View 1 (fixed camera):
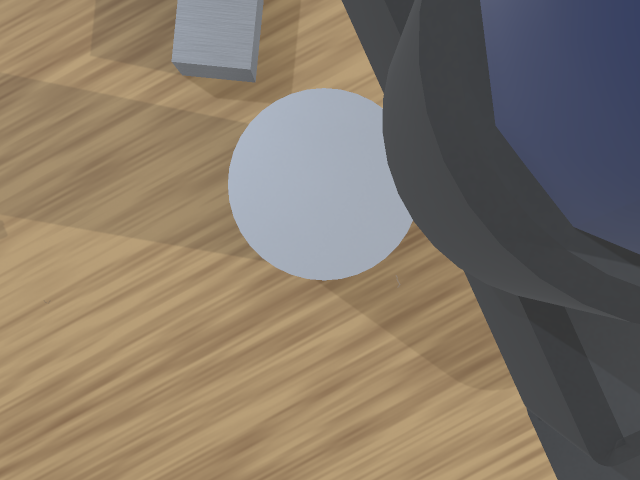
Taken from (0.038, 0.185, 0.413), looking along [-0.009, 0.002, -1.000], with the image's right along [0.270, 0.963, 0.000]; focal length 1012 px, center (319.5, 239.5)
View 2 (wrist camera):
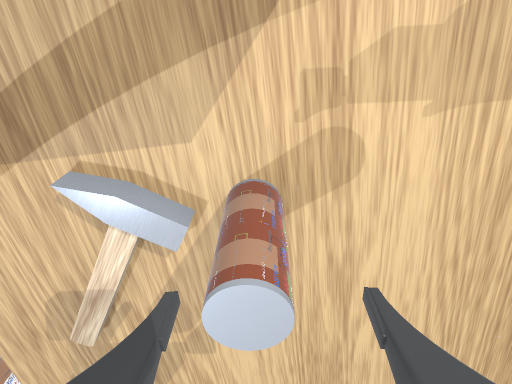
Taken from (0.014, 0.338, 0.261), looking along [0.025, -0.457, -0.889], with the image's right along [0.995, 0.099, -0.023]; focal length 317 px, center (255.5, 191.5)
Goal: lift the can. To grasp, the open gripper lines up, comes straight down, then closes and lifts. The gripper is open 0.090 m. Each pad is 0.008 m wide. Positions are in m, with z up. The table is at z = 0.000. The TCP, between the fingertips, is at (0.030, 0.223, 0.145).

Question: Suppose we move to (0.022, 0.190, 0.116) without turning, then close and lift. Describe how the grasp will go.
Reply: It's held firmly, and lifts cleanly.

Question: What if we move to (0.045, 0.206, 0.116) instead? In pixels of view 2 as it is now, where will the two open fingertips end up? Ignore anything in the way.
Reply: (215, 282) and (365, 279)

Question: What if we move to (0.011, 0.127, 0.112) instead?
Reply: (166, 356) and (290, 354)

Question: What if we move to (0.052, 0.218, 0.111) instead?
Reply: (230, 263) and (382, 259)

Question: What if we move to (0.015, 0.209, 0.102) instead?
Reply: (172, 260) and (314, 256)

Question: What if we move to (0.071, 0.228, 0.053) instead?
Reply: (262, 203) and (384, 199)

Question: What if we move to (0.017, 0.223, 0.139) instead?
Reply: (156, 284) and (333, 280)
